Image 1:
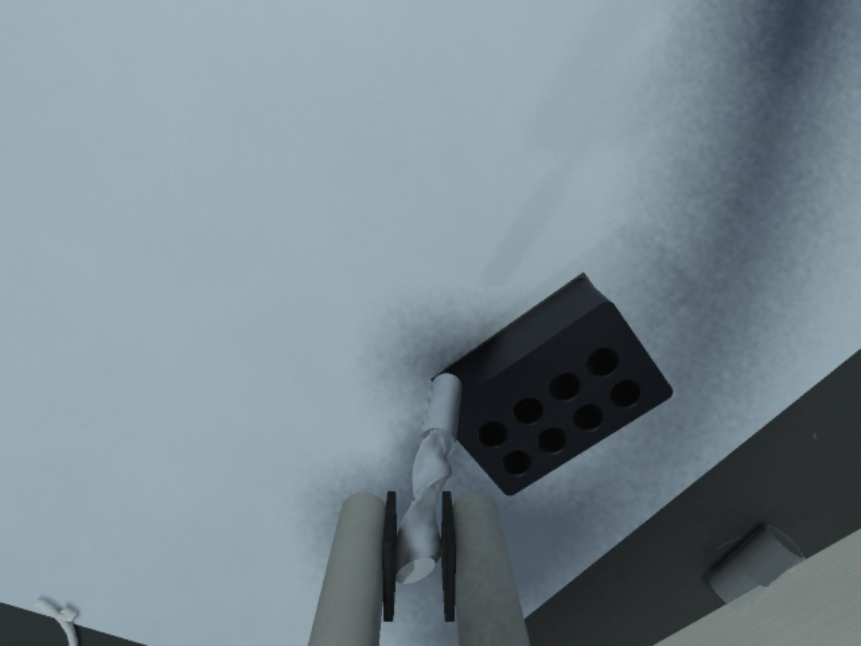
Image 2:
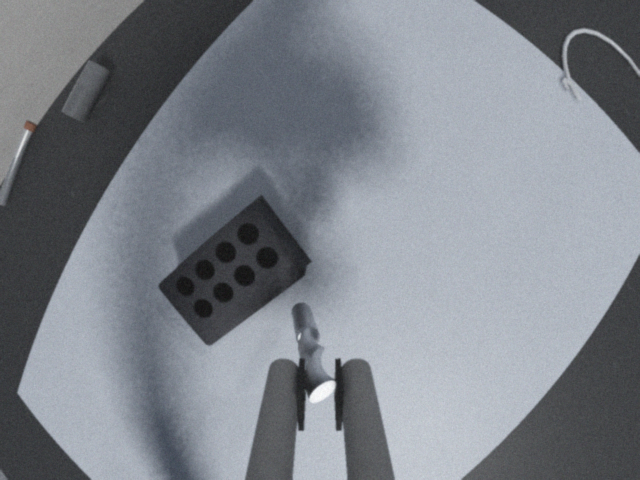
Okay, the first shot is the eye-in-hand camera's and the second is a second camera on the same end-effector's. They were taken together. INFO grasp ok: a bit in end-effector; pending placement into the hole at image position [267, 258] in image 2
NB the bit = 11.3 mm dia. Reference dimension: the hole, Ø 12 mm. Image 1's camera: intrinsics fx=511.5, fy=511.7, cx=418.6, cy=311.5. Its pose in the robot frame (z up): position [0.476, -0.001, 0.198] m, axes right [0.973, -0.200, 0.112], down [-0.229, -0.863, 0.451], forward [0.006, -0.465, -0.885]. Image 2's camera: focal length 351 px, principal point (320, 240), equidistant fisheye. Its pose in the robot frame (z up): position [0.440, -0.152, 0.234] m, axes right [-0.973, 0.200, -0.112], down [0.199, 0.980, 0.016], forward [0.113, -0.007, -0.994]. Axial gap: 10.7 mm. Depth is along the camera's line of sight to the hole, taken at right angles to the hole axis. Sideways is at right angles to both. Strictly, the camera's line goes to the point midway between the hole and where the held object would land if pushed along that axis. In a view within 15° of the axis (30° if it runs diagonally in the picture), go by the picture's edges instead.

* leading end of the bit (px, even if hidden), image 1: (447, 385)
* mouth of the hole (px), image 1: (493, 435)
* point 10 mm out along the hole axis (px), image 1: (496, 449)
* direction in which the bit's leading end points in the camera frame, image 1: [0.13, -0.34, 0.93]
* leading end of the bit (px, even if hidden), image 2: (301, 311)
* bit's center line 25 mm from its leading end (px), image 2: (305, 327)
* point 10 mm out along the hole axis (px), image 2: (264, 261)
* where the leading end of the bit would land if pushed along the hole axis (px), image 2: (302, 305)
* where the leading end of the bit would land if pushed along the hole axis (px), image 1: (445, 373)
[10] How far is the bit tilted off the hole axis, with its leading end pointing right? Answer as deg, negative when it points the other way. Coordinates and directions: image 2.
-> -7
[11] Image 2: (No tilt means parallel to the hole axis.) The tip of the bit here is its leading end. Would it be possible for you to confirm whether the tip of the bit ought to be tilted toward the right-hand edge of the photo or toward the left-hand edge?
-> It ought to be tilted toward the right-hand edge.
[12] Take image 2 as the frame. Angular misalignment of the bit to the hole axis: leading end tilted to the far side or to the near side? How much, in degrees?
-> 4° to the far side
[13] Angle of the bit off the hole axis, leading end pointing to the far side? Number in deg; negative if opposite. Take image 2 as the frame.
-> 4
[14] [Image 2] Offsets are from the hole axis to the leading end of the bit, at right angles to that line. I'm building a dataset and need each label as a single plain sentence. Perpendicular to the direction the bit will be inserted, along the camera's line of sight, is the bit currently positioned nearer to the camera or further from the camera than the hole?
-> It is positioned further from the camera.
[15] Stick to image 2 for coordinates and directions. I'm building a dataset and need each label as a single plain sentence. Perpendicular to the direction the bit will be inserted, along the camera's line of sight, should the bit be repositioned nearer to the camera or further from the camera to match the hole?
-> It should be repositioned nearer to the camera.
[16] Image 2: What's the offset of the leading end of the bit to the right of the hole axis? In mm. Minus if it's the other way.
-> 29.3
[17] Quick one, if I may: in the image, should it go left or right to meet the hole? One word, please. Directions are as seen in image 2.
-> left
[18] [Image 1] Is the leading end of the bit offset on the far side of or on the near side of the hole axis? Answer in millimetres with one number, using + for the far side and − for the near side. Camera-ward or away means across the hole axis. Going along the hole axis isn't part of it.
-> -32.1
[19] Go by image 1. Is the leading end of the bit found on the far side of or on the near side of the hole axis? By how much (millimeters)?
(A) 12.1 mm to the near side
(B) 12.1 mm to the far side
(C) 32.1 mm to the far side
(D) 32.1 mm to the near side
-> D
